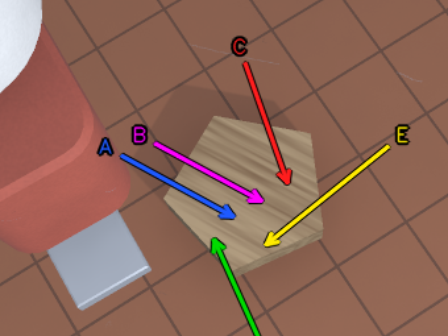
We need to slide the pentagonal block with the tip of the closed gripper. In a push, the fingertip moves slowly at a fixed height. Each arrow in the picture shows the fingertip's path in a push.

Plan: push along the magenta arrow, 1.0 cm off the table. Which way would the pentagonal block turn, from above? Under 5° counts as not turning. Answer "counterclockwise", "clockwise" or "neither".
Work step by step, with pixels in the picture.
The push goes from [155, 143] to [261, 200].
In the picture, it goes mostly right.
The center of mass is at [249, 194].
The push's line passes through the center of mass.
Pushing right, through the center of mass, slides it with almost no turn.
Answer: neither
